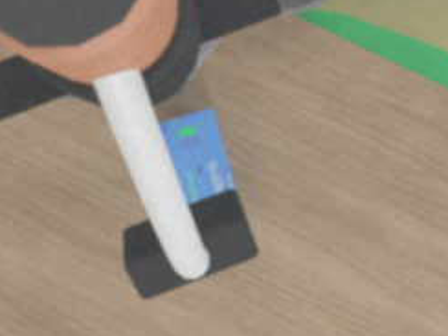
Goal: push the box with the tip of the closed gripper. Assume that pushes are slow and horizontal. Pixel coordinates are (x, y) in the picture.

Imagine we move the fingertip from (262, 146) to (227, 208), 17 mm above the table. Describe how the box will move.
It slides, and turns clockwise by about 25° (seen from above).
